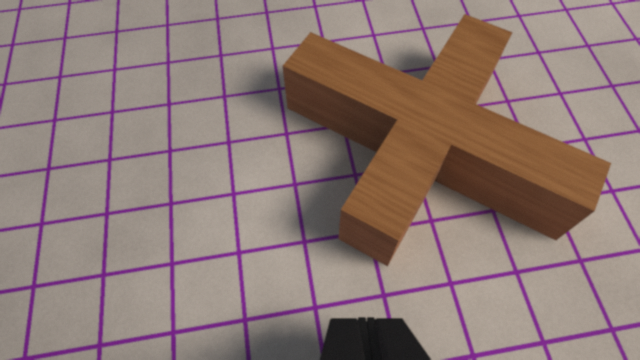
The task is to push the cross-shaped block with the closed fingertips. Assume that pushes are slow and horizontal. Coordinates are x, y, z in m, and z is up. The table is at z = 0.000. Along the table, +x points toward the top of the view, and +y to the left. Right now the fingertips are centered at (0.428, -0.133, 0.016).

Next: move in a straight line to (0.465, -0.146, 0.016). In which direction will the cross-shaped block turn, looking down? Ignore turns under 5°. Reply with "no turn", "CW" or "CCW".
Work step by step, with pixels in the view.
The push goes from (365, 343) to (407, 204).
In the view, it goes mostly up.
The center of mass is at (428, 132). Projected to the push's height, it's at (431, 123).
The push's line passes through the center of mass.
Pushing up, through the center of mass, slides it with almost no turn.
Answer: no turn

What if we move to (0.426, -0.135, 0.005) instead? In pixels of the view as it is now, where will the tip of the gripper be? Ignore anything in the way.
(371, 357)

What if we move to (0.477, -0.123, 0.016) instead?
(323, 165)

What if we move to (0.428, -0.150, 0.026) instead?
(448, 336)
